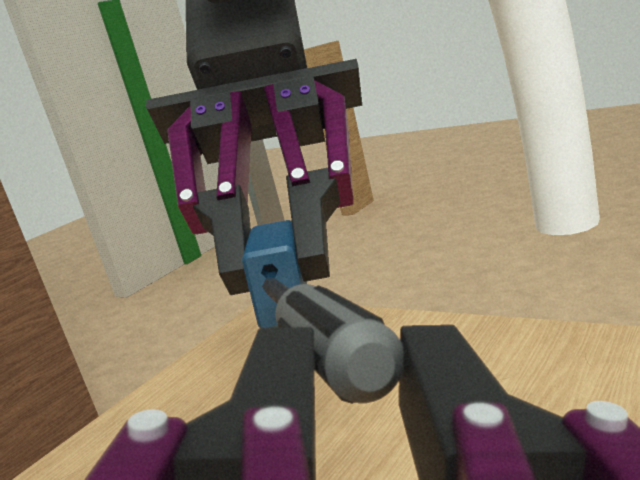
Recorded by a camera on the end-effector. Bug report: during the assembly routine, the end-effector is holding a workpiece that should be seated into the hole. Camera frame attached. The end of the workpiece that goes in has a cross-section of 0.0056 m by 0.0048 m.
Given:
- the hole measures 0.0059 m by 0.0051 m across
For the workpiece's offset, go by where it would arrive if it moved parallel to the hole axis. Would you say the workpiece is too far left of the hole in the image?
No

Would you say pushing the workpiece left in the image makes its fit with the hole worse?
No

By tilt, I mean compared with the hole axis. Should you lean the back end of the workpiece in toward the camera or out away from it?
away

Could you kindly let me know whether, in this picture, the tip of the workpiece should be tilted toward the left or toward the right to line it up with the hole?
The tip should be tilted toward the right.

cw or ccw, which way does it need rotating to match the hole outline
ccw

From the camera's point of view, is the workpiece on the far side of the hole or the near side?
The far side

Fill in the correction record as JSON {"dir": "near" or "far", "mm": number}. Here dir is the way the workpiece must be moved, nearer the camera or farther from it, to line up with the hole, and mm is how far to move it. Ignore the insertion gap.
{"dir": "near", "mm": 0.8}

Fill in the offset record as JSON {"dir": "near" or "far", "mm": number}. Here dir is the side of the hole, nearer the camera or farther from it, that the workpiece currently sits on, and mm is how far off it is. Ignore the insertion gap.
{"dir": "far", "mm": 0.8}
